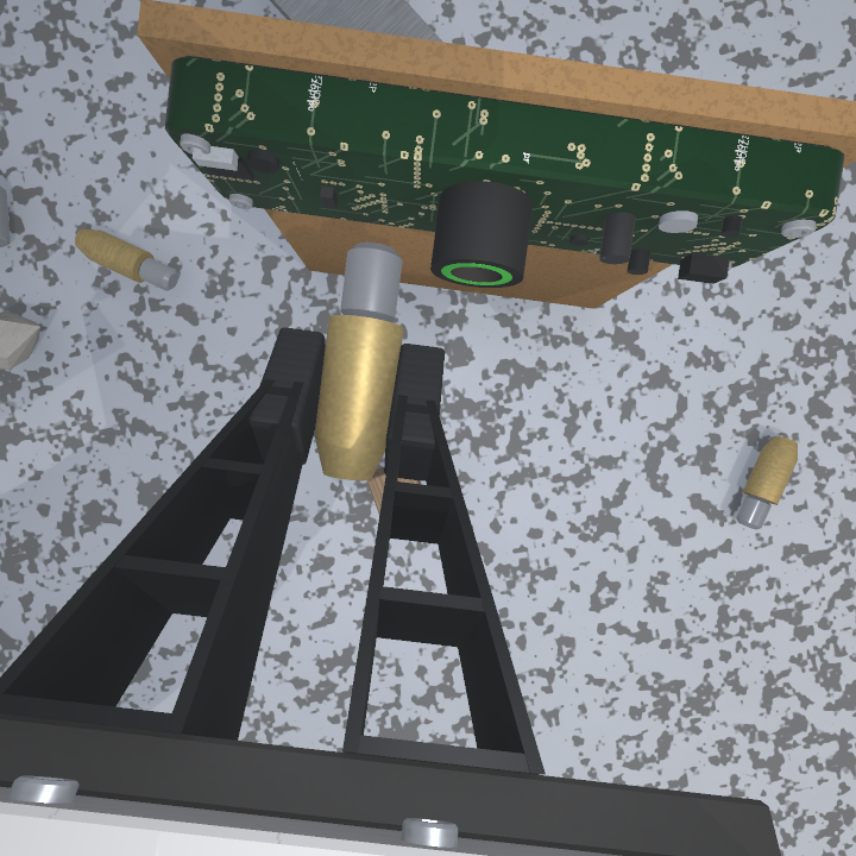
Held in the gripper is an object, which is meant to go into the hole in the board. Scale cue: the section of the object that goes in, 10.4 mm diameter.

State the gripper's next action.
Shift the object 20.5 mm right and 11.7 mm to the far side. Then slide it straight in.
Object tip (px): (376, 249)
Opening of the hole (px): (476, 274)
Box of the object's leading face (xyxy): [356, 242, 395, 255]
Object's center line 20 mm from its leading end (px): (362, 355)
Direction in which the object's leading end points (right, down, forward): [0.13, -0.99, -0.04]
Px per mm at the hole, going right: 4.7
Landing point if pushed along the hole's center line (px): (376, 243)
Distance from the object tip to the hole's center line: 23.6 mm
